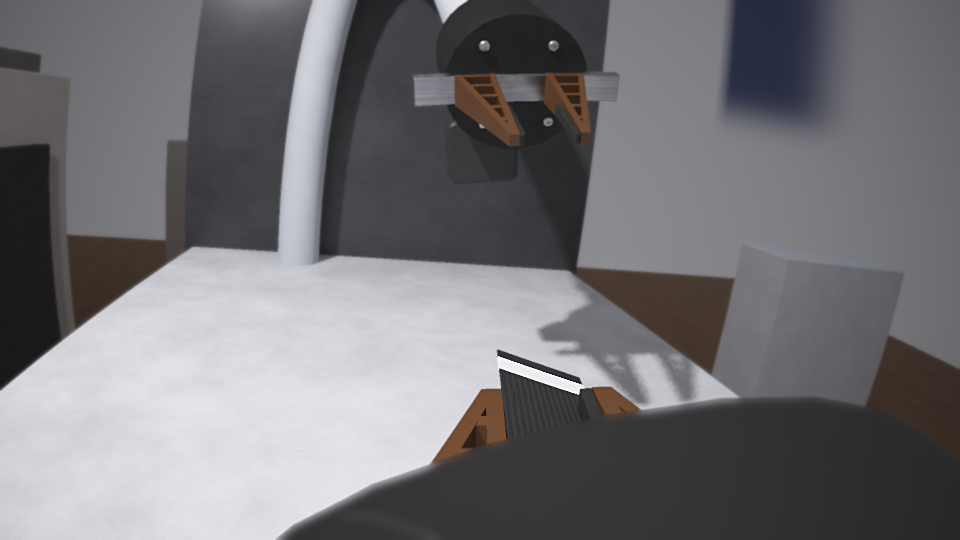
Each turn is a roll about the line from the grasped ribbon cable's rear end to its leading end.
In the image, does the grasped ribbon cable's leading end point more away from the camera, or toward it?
Away
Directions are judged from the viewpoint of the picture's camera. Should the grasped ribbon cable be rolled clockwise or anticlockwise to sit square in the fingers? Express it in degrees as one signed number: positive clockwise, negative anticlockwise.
-21
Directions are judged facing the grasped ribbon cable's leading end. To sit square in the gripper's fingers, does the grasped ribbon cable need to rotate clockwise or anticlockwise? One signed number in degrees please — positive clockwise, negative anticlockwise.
21
